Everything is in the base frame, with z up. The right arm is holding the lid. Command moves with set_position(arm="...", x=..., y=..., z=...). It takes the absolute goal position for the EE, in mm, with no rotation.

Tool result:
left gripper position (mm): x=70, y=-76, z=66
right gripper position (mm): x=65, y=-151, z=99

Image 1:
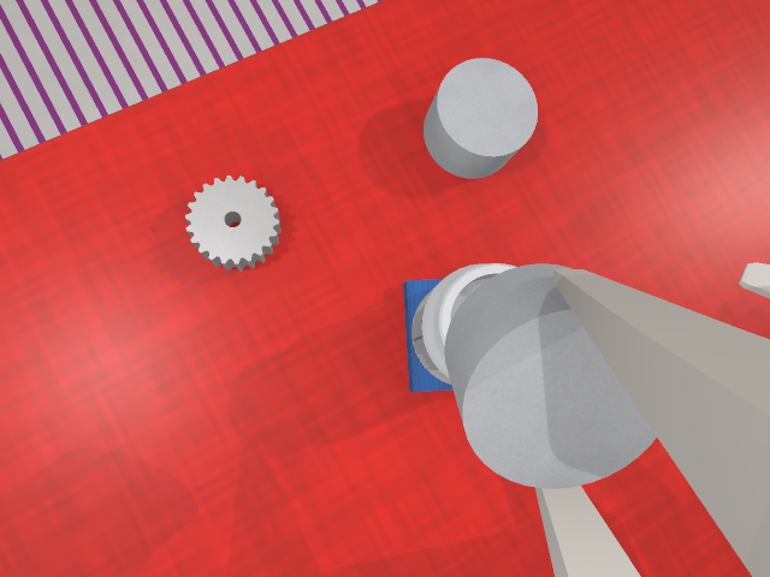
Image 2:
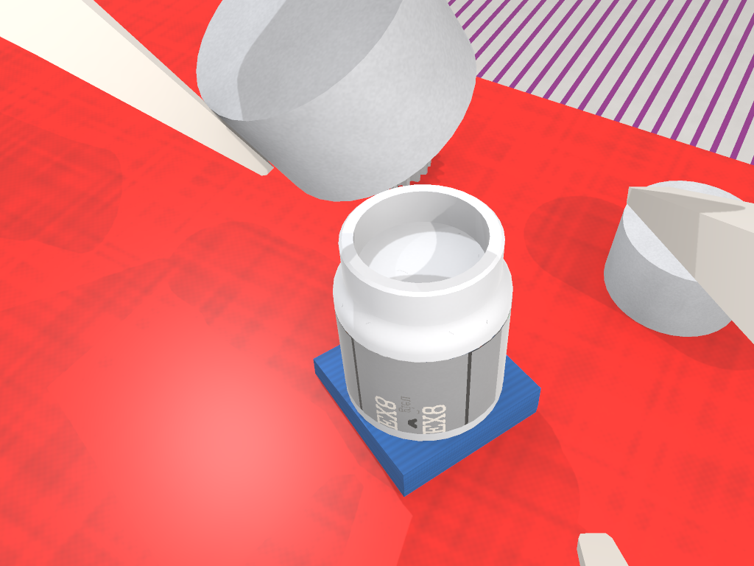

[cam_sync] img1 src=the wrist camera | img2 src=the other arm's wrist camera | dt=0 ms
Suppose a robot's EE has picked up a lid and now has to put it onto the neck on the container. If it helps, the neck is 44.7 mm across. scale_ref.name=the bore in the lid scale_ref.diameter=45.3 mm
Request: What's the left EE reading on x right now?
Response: 70
